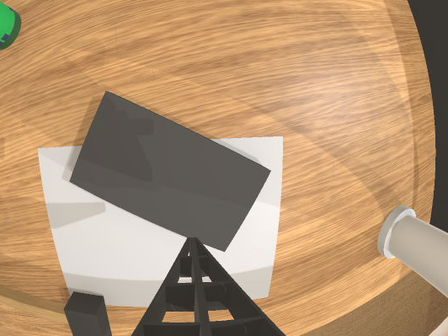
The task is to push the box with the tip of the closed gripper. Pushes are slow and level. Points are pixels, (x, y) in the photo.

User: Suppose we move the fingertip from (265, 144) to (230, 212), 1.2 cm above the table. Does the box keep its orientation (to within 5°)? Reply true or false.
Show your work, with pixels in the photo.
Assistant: In the photo, it goes mostly down.
The center of mass is at (168, 174).
The push's line passes right of the center of mass.
Pushing down, right of the center of mass, turns it clockwise.
Answer: false
